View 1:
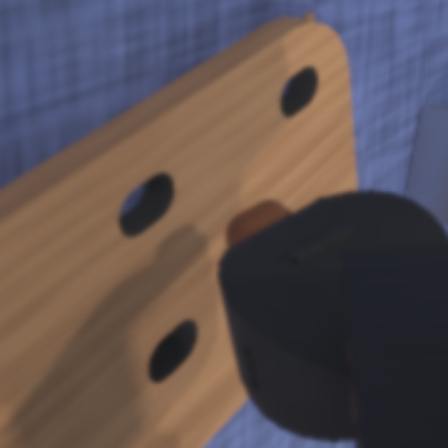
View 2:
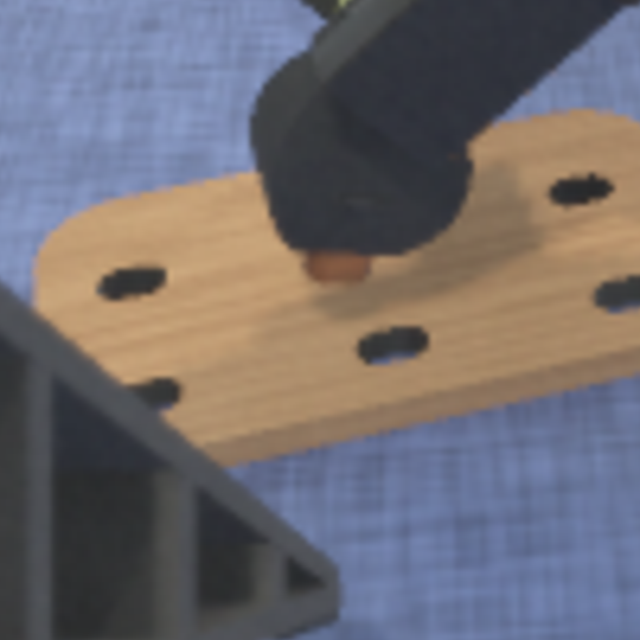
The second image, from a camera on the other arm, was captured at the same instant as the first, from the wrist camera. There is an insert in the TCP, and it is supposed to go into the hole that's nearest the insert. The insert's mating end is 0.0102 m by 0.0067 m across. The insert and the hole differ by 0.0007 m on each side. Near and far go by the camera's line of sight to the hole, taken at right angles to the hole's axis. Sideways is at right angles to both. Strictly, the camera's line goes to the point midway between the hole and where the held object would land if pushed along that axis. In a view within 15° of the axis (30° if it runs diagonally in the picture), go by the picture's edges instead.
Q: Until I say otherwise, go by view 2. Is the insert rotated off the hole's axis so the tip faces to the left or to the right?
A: Left
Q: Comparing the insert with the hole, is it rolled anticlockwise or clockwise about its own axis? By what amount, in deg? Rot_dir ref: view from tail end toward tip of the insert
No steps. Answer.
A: 3° anticlockwise
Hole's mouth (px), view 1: (147, 204)
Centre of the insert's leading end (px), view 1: (253, 224)
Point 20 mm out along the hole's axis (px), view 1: (250, 252)
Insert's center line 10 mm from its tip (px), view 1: (292, 259)
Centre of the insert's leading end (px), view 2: (335, 271)
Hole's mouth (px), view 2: (392, 344)
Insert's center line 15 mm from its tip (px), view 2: (353, 188)
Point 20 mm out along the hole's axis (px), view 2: (374, 244)
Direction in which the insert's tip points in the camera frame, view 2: [-0.27, 0.70, 0.66]
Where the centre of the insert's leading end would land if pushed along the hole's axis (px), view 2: (351, 347)
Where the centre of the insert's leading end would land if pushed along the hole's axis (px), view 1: (177, 191)
